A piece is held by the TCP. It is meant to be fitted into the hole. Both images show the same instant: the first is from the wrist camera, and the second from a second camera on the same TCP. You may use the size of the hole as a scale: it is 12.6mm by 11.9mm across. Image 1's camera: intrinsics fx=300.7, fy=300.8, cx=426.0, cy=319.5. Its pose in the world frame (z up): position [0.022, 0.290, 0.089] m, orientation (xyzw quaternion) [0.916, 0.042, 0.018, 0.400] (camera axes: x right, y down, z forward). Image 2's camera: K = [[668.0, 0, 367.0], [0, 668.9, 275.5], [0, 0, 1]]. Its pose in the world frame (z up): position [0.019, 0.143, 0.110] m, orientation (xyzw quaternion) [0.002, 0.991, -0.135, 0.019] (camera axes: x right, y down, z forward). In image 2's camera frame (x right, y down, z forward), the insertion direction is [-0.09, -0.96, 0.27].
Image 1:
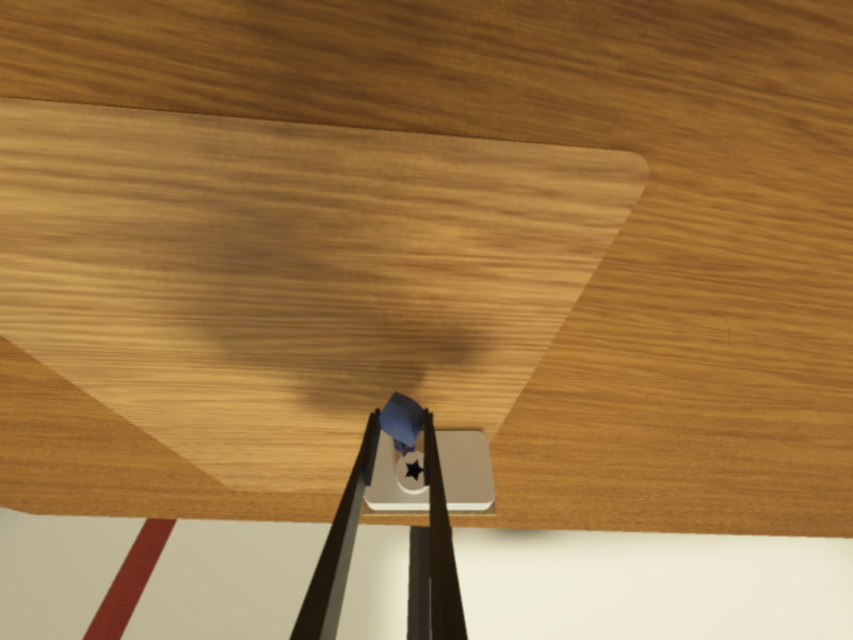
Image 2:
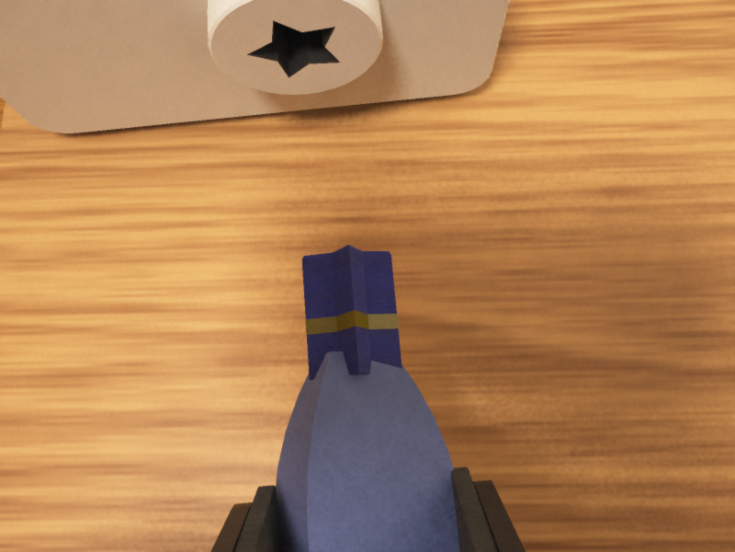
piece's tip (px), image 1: (405, 447)
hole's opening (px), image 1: (414, 470)
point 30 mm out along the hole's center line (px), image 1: (412, 452)
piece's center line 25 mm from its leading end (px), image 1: (403, 427)
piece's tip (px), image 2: (345, 257)
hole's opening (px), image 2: (297, 49)
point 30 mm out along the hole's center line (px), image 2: (311, 256)
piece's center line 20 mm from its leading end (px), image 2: (357, 412)
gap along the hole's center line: 29.6 mm
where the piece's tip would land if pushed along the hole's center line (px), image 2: (328, 59)
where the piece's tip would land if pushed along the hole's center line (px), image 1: (407, 464)

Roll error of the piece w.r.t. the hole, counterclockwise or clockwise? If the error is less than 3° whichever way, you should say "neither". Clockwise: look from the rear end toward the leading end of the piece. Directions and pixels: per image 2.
clockwise

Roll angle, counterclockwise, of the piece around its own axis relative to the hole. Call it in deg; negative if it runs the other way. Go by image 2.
-25

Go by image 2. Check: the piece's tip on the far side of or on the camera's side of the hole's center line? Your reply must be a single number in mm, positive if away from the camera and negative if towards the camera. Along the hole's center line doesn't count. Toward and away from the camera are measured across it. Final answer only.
2.7

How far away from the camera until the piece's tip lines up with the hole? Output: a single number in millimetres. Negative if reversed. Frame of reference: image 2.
-2.7

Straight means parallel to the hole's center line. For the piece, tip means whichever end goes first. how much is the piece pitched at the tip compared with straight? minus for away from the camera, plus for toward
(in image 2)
+2°

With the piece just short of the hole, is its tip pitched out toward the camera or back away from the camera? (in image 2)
Out toward the camera
